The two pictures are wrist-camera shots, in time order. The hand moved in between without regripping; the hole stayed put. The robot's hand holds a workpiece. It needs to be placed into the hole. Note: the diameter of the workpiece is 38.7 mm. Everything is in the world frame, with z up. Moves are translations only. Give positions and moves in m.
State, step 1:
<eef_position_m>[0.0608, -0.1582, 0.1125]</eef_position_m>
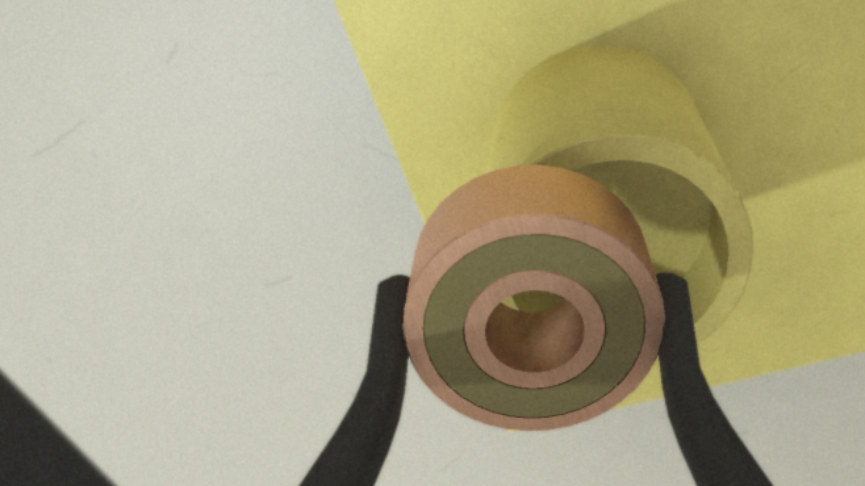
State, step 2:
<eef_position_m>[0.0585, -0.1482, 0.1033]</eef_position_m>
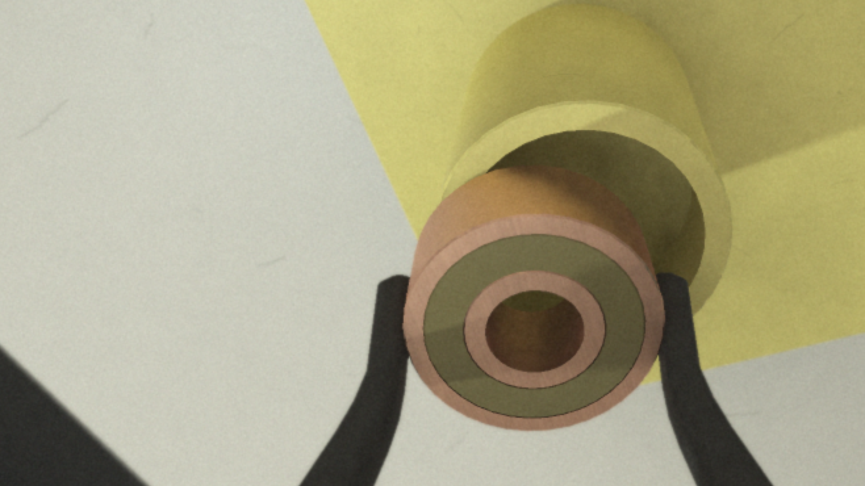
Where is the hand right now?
[0.0585, -0.1482, 0.1033]
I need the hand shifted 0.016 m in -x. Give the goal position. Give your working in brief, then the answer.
Now at [0.0585, -0.1482, 0.1033]
Move by [-0.0160, 0.0000, 0.0000]
x: 0.0585 - 0.0160 = 0.0425
y: -0.1482 + 0.0000 = -0.1482
z: 0.1033 + 0.0000 = 0.1033
=> [0.0425, -0.1482, 0.1033]
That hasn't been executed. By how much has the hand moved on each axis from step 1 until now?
[-0.0023, 0.0100, -0.0092]
